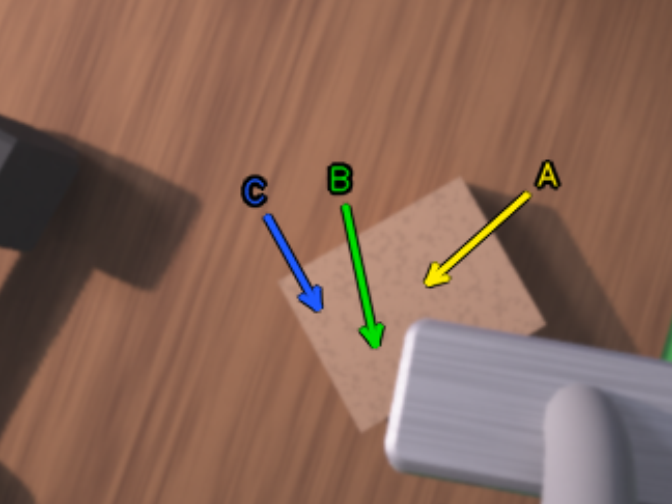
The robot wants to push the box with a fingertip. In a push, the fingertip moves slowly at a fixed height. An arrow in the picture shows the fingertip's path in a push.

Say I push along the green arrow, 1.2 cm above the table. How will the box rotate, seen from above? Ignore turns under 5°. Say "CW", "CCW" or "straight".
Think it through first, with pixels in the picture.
The push goes from [345, 207] to [375, 344].
In the picture, it goes mostly down.
The center of mass is at [413, 298].
The push's line passes left of the center of mass.
Pushing down, left of the center of mass, turns it counterclockwise.
Answer: CCW
